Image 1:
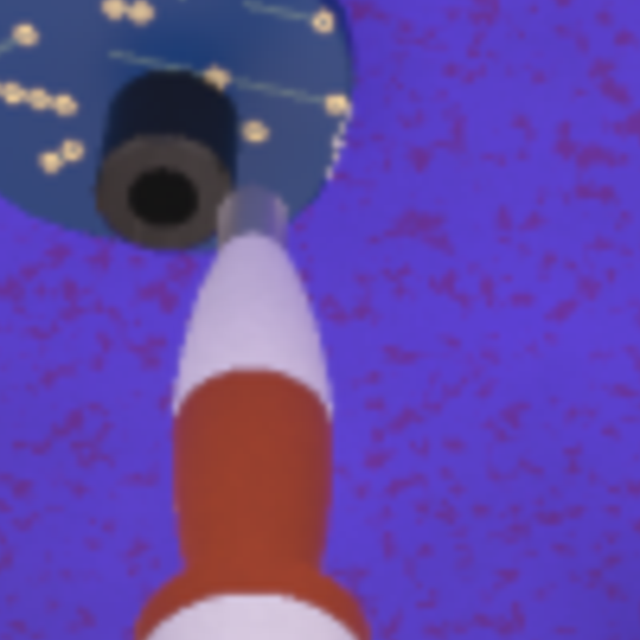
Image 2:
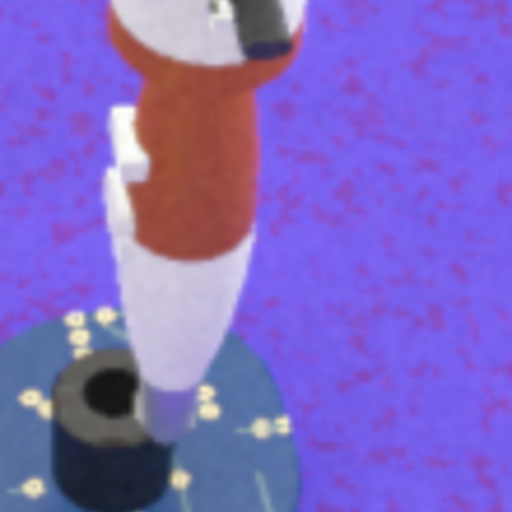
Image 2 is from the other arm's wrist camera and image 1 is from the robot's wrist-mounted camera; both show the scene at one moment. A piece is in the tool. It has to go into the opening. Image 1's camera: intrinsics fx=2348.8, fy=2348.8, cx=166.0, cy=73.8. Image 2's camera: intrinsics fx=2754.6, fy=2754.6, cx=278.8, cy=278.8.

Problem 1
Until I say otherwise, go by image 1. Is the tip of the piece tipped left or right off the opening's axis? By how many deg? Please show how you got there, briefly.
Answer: Tip at (252, 196)
30 mm back along its center line: (252, 492)
If it were straight, that would be at (231, 499)
The difference has a component of 20.4 px right
At about 18.22 px/mm, that's 20.4 / 18.22 = 1.1 mm
Its back end leans asin(1.1 / 30) = 2° that way, so its tip points left
So: Left, 2°

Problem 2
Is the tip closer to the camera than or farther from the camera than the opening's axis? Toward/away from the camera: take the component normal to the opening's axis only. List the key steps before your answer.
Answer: Image 1: tip at (252, 196), opening at (163, 198)
Image 2: tip at (165, 432), opening at (114, 392)
Let g be the gap along the axis, d the offset away from image 1's camera, and s the offset to the right in image 1
s ≈ 5.9 mm
In image 1 it looks -0.9 mm out along the axis: 0.56 g + 0.83 d - 0.03 s = -0.9
In image 2 it looks -2.8 mm out along the axis: 0.63 g - 0.26 d - 0.73 s = -2.8
Solving: g = 1.6 mm, d = -1.9 mm
So: Closer

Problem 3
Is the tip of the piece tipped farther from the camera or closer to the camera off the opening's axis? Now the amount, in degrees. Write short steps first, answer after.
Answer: If it were straight, the piece would be seen about 34° from end-on
It's seen about 33° from end-on
Its back end leans 34 - 33 = 1° closer to the camera, so its tip points farther from the camera
So: Farther, 1°
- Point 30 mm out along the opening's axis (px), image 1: (125, 495)
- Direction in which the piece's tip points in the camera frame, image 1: [0.03, -0.50, 0.87]
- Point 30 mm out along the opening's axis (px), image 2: (120, 107)
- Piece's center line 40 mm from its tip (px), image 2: (203, 47)
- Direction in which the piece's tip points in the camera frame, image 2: [-0.09, 0.64, 0.77]
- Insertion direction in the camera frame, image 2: [-0.06, 0.66, 0.75]
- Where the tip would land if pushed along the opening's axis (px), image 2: (164, 445)
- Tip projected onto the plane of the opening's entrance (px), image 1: (253, 183)
